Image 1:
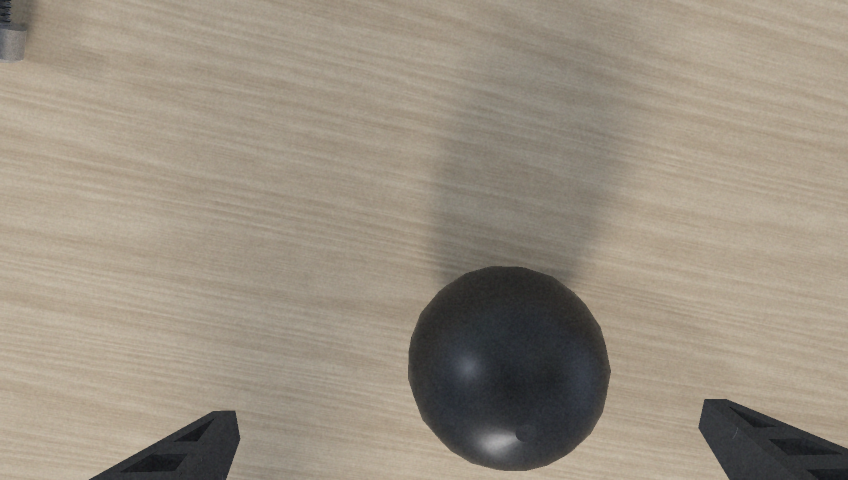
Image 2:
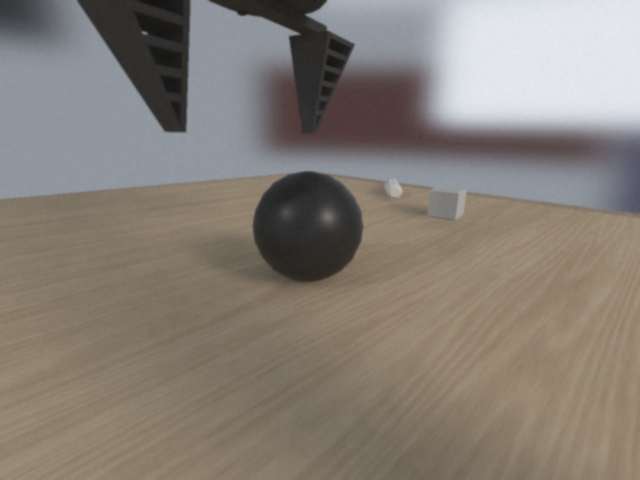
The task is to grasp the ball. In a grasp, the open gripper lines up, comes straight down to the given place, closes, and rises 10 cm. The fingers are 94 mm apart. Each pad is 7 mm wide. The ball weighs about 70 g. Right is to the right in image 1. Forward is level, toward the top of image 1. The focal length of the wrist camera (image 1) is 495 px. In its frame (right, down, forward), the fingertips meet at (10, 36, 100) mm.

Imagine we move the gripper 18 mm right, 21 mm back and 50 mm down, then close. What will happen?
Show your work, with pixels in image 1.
Open fingertips: (360, 367) and (660, 360)
Their height above the table: 30 mm
Way in: clear.
The fingers overlap it by 31 mm from their tips.
Width at the pads: 60 mm
Once gripped, the pads press on it head-on.
Weight: about 70 g
Center of mass: (505, 363), 0 mm horizontally from the middle of where it's gripped
The pads can hold that.
Answer: It's held firmly, and lifts cleanly.
